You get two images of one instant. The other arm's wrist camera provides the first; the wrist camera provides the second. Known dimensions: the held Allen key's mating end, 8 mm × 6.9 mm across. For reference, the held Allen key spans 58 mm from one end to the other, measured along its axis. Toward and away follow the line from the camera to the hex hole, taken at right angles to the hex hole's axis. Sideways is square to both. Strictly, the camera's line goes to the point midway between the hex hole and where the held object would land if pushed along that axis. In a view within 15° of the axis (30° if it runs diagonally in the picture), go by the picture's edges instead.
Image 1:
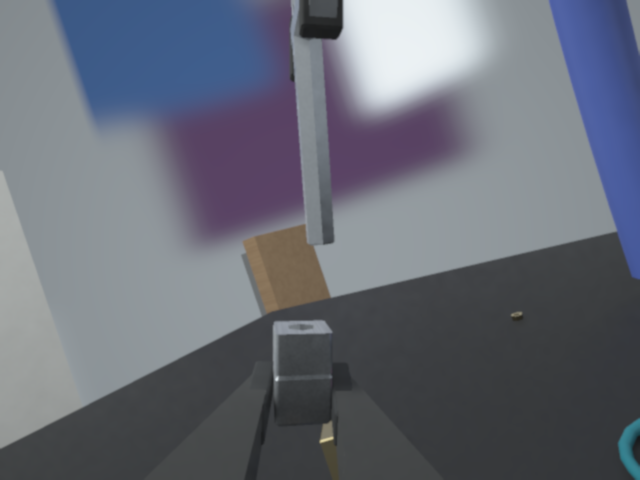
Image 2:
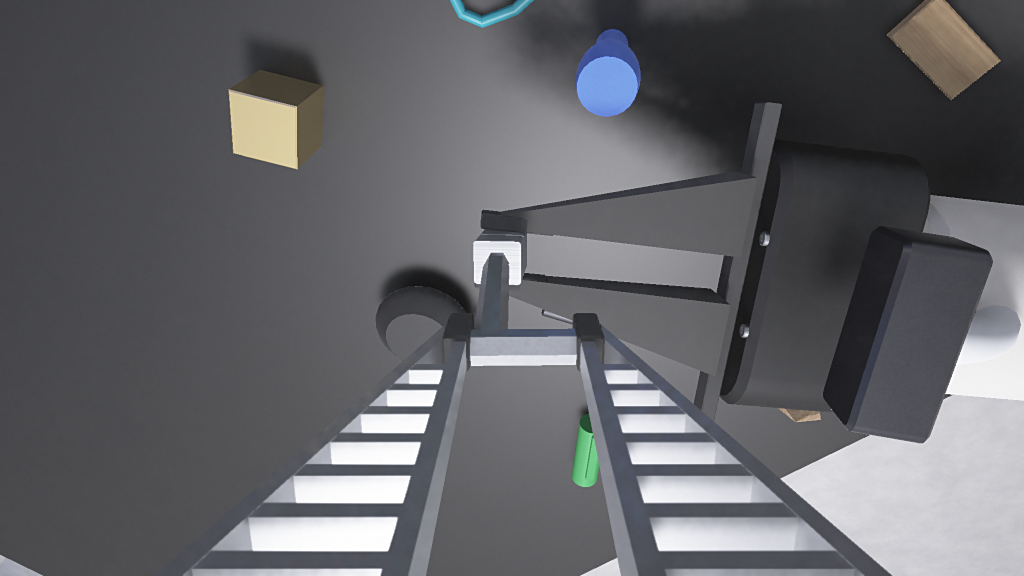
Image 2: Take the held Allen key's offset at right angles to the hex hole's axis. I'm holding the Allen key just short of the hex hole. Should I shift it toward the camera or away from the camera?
I should shift it away from the camera.

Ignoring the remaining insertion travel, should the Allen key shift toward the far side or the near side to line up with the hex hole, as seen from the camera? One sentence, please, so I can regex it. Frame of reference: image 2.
It should shift toward the far side.
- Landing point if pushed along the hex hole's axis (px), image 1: (320, 328)
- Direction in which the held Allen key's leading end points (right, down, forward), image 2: [-0.01, -0.36, 0.93]
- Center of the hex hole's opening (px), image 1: (301, 326)
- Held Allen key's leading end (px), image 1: (320, 243)

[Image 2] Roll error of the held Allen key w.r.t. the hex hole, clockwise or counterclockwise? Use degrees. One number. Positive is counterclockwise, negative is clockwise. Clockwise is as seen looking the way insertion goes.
0
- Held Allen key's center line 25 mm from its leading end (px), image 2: (493, 297)
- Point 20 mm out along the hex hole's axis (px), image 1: (302, 254)

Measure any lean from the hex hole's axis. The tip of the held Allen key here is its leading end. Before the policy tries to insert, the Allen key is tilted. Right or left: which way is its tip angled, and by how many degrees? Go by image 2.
Left, 8 degrees

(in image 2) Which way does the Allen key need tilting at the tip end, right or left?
Right
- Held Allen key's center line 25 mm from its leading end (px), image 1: (314, 148)

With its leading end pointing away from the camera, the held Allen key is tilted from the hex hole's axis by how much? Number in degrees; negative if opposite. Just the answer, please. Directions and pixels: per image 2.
-2

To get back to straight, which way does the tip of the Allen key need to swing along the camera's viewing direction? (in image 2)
Away from the camera
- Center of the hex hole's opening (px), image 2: (497, 263)
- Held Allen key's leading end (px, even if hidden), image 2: (496, 266)
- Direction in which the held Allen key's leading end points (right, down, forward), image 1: [0.07, 0.99, 0.13]
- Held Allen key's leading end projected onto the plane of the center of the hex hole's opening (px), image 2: (505, 249)
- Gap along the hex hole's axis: 23.0 mm
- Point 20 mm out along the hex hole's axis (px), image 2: (488, 278)

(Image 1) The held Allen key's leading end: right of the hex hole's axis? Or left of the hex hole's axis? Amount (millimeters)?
Right, 5.1 mm
